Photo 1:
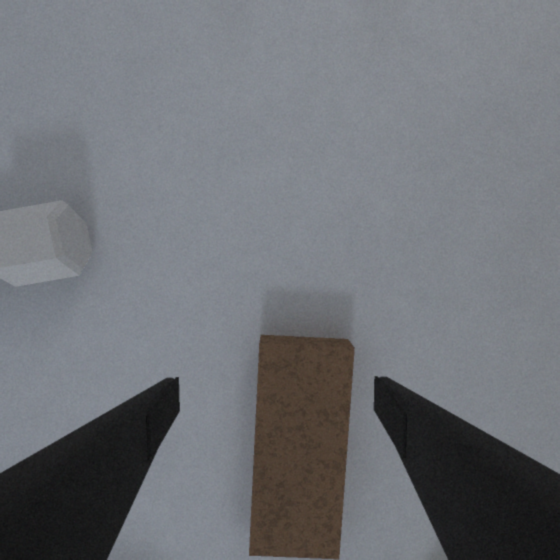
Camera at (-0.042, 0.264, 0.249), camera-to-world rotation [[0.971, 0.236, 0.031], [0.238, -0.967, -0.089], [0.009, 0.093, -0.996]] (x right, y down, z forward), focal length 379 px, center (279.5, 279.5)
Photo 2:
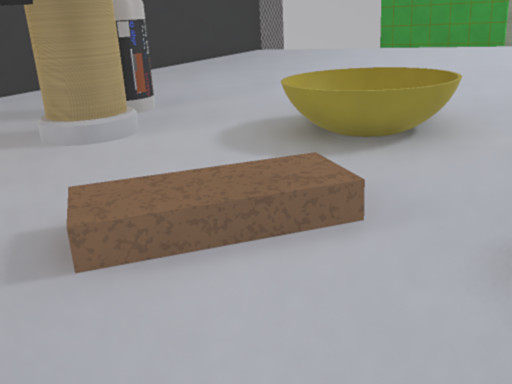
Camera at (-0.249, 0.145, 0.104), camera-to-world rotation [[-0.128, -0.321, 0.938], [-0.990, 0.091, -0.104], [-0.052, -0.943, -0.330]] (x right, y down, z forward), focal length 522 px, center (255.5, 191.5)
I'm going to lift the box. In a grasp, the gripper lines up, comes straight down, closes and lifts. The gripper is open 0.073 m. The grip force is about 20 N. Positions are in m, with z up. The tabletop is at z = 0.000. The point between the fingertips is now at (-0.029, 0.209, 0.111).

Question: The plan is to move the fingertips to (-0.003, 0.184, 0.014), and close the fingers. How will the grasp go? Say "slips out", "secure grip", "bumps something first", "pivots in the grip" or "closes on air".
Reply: secure grip

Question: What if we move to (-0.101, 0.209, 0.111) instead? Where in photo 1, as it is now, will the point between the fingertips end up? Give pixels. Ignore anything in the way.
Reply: (88, 348)

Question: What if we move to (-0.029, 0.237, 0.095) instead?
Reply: (293, 314)
